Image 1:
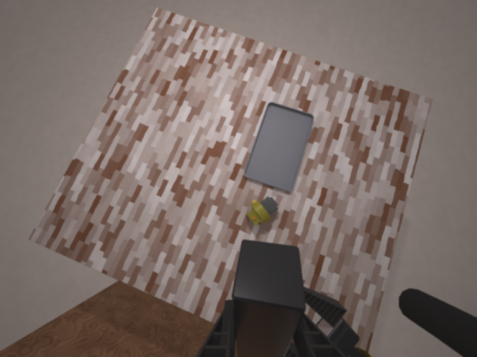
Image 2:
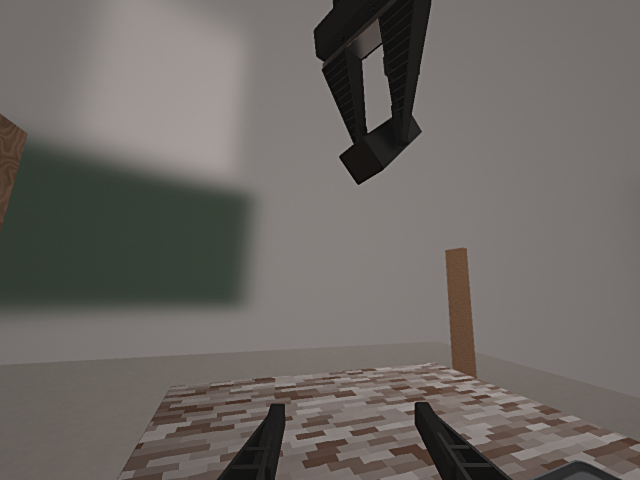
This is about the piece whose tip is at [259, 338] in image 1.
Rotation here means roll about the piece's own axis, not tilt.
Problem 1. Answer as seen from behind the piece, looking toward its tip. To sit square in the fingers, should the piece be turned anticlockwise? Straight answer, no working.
Yes
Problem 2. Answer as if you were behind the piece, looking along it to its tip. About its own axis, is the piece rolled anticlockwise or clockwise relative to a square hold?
Clockwise
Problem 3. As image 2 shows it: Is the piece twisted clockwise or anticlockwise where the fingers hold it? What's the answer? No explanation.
Anticlockwise
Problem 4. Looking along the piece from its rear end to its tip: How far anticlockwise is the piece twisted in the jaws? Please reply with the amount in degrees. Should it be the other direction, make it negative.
-10
